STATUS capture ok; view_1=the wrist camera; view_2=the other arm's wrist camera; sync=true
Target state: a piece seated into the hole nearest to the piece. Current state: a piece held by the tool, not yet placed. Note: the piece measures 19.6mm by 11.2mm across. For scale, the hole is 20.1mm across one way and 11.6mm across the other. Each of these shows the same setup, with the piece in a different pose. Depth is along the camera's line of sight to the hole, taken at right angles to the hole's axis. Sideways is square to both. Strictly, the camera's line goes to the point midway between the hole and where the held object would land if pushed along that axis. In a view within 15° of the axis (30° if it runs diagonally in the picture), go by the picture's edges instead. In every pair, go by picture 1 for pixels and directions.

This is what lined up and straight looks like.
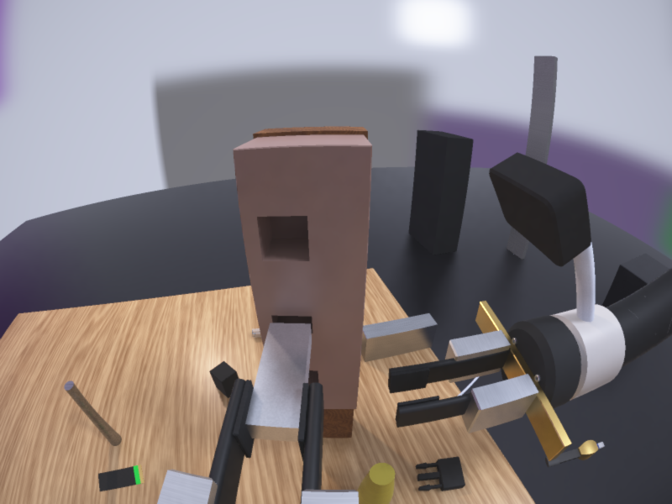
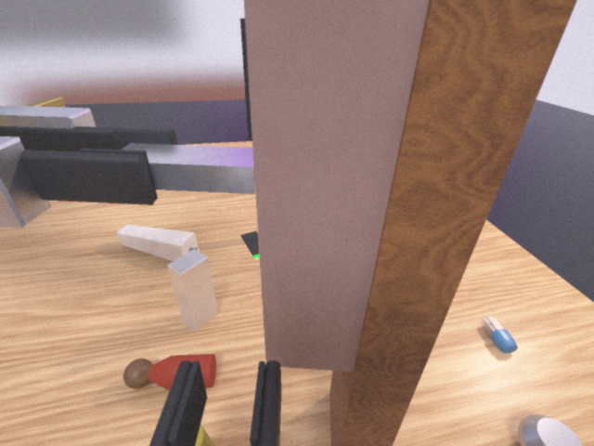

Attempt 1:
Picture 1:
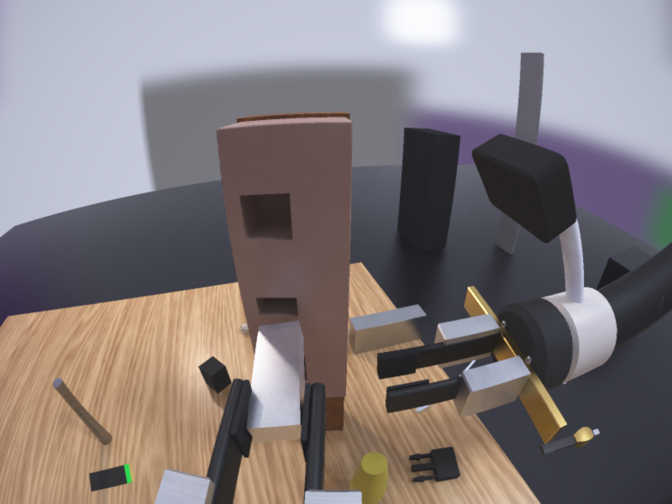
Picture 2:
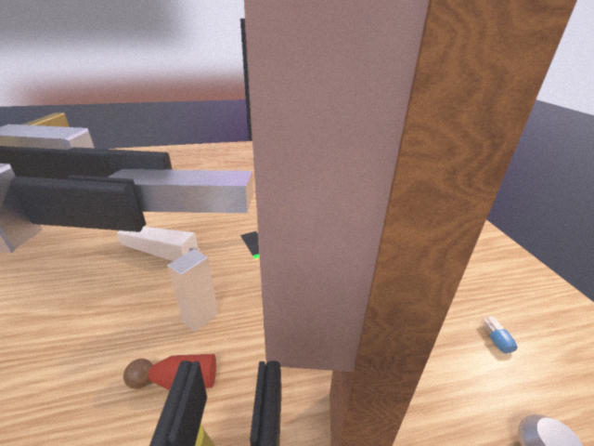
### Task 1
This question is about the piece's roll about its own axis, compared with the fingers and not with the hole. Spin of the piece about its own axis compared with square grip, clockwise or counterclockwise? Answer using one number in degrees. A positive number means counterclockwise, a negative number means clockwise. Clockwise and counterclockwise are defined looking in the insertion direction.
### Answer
8
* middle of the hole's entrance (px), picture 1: [277, 307]

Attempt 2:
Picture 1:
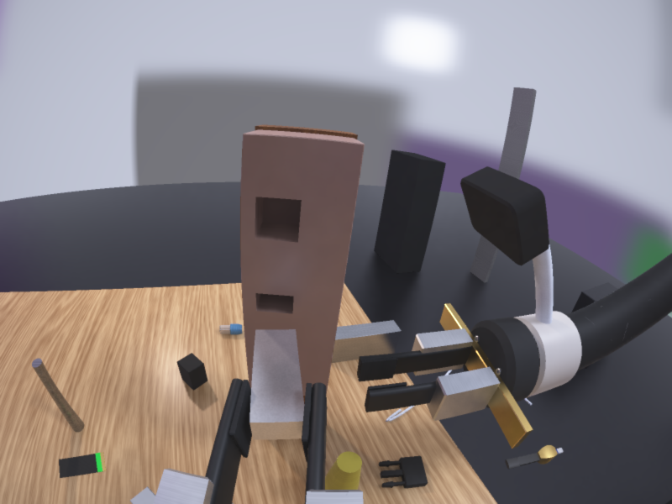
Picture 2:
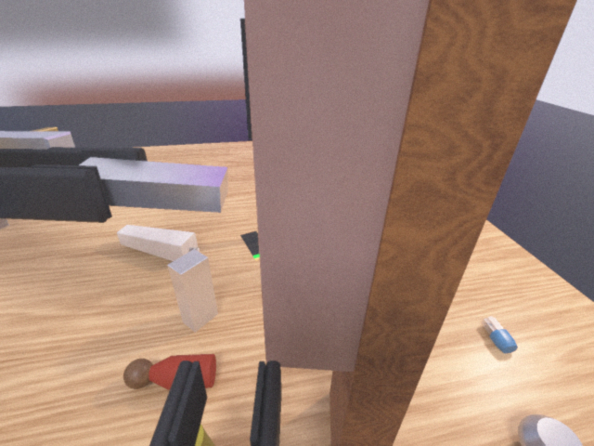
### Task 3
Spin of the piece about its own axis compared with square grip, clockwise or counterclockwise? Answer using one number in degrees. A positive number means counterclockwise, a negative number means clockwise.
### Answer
-4
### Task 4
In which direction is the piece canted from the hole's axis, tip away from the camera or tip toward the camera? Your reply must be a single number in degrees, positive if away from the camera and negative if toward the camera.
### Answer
5
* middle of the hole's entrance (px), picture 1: [274, 303]

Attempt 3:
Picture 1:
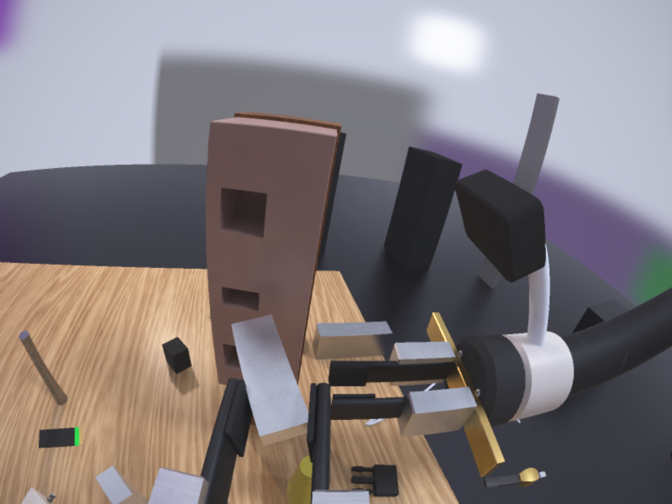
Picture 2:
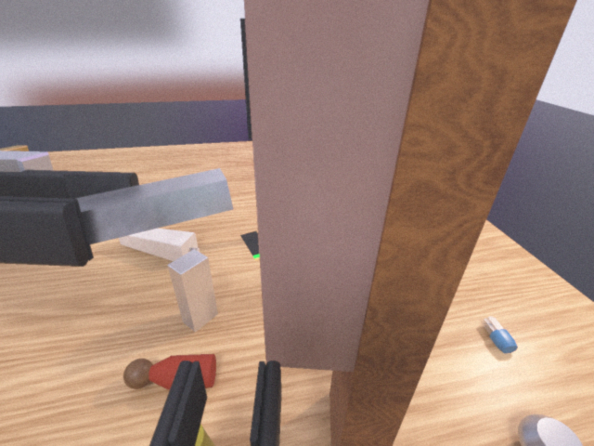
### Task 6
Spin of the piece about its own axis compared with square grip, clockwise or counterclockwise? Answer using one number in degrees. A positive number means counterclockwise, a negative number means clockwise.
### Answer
-2
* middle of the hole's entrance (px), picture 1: [240, 299]
